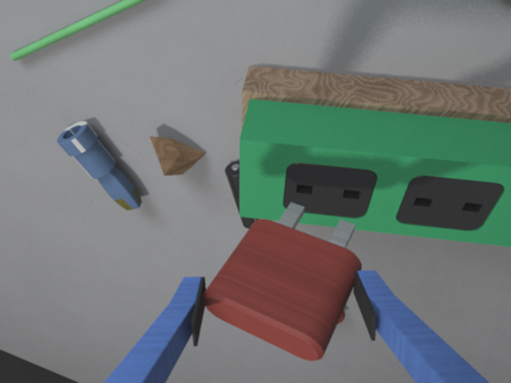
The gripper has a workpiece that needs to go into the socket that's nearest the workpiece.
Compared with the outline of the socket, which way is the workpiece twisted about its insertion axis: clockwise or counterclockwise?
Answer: It's twisted counterclockwise.

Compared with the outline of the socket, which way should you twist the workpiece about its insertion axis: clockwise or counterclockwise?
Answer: Twist it clockwise.

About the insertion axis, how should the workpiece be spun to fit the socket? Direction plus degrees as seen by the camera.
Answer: CW 4°

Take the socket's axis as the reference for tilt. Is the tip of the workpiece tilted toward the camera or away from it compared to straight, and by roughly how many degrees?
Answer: Away from the camera, 2°

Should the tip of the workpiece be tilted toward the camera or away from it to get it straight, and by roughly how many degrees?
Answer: Toward the camera, 2°

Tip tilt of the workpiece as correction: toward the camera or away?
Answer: As correction, the tip should be tilted 2° toward the camera.

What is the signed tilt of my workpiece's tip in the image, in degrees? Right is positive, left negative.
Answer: 21°

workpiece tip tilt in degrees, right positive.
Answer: 21

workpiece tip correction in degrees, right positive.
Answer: -21

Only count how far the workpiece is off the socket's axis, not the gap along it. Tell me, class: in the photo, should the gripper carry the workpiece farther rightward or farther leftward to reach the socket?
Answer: It should carry it farther rightward.

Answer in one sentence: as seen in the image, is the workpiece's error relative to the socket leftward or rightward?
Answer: Its error is leftward.

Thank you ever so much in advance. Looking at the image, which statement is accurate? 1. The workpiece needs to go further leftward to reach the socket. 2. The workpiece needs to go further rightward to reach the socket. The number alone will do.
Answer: 2

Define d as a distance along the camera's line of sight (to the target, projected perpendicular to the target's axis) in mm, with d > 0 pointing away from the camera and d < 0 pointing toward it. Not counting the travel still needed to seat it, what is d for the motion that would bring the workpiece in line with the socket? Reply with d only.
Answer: 10
